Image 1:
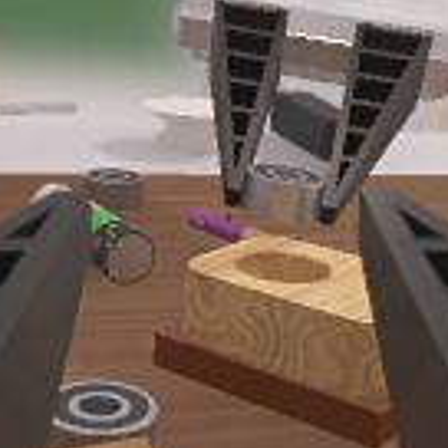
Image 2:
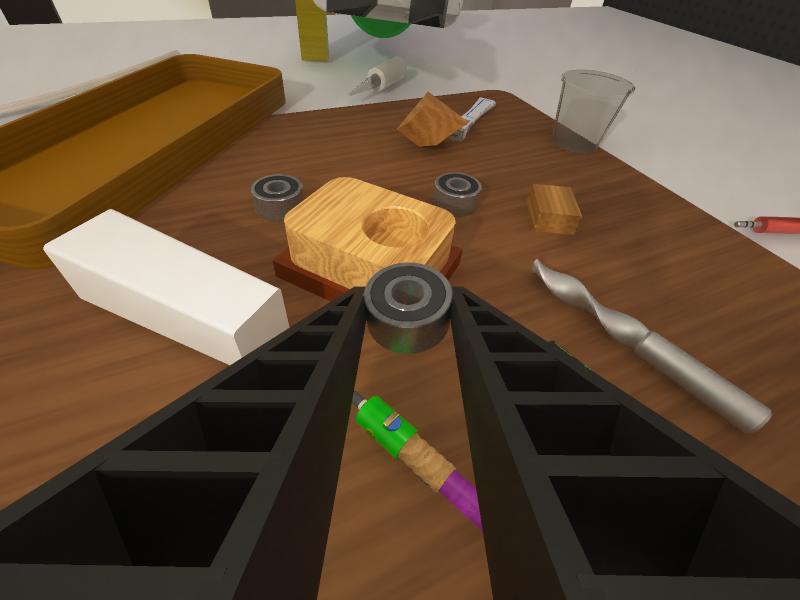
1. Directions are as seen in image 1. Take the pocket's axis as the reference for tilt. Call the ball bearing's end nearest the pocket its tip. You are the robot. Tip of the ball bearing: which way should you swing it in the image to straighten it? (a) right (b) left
a
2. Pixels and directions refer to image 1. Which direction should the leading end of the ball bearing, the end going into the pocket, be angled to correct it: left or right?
right
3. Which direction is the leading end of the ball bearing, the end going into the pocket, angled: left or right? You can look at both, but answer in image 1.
left
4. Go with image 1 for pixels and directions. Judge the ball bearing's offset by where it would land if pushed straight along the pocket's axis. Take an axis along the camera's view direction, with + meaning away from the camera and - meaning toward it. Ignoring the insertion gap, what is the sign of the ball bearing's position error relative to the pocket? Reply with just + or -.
+
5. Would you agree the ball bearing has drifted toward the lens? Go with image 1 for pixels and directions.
No
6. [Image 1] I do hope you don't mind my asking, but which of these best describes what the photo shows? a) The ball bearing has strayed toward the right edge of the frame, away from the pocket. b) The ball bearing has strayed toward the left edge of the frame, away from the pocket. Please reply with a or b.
b
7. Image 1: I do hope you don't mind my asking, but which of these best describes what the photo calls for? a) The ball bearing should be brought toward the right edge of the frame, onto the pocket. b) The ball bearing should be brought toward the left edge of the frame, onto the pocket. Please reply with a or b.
a
